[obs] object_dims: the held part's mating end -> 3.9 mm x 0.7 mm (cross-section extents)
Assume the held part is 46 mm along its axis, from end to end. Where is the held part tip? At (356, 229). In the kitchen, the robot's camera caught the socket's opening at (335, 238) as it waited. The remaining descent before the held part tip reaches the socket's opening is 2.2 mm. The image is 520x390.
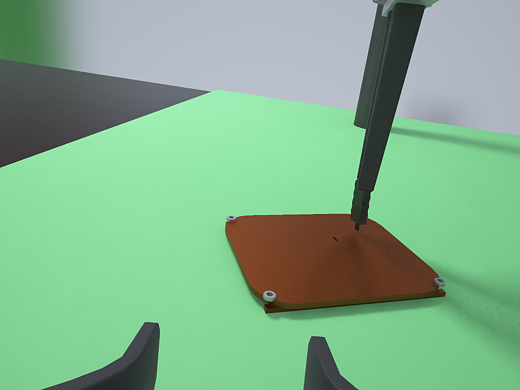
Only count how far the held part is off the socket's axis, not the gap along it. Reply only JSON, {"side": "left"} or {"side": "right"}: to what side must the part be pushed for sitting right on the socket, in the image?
{"side": "left"}
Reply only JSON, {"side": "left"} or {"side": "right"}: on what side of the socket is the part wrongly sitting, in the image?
{"side": "right"}
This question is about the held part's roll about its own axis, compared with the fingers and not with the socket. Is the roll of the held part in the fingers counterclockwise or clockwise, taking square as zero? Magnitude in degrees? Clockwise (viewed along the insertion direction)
Unclear from this view: somewhere between 2.0 degrees counterclockwise and 67.0 degrees counterclockwise. I'd look again from closer, or from another side.
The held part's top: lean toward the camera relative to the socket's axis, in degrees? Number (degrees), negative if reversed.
-5.0
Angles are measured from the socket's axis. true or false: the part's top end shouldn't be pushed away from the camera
true
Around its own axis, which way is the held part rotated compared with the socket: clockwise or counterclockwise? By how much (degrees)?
Unclear from this view: probably between 51.0 degrees clockwise and 14.0 degrees counterclockwise. I'd look again from closer, or from another side.
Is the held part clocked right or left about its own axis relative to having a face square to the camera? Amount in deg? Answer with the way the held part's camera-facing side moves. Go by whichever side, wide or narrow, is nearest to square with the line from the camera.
Can't tell exactly from this view: somewhere between 6.0 degrees left and 59.0 degrees right. A closer look or another angle would help.
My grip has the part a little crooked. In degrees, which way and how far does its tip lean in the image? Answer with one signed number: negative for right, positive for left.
-3.8°
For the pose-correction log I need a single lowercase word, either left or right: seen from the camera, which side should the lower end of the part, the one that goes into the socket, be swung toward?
left
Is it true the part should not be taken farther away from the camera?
Yes
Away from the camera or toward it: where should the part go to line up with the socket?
Toward it
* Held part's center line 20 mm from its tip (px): (361, 195)
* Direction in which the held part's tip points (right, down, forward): [-0.08, 0.96, 0.28]
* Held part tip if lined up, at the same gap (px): (336, 235)
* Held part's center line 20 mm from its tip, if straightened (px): (364, 197)
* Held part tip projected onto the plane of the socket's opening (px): (355, 233)
